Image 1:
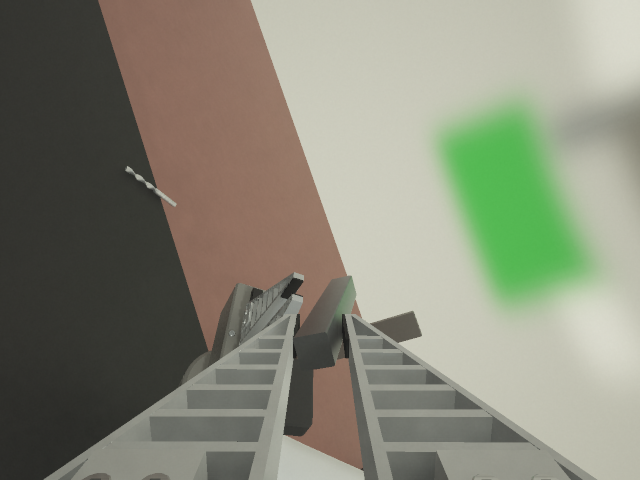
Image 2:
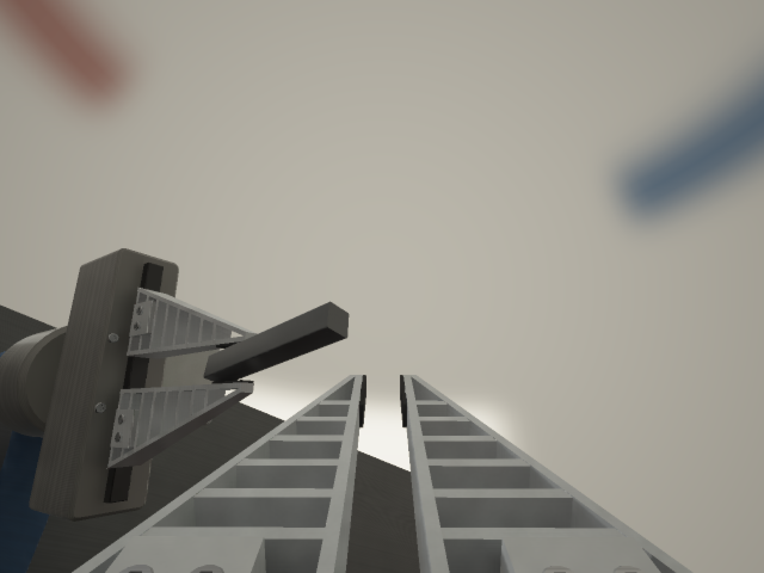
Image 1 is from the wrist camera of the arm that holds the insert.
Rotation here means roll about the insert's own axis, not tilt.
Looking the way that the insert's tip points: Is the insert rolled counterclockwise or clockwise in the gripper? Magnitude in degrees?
counterclockwise, 15 deg
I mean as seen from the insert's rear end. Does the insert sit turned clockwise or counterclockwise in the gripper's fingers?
counterclockwise
